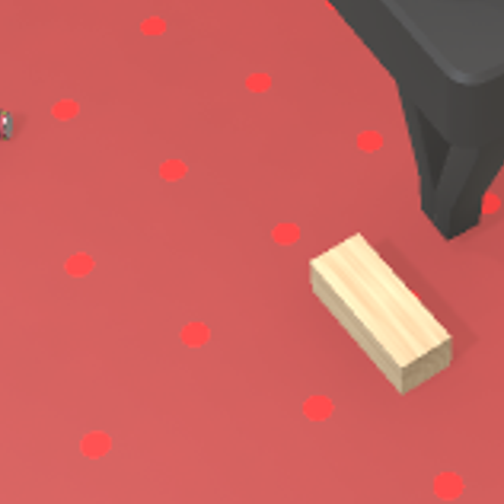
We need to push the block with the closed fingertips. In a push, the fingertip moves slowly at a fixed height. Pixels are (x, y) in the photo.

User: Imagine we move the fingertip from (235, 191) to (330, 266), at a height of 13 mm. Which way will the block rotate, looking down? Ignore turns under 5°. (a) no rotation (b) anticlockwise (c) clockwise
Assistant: a
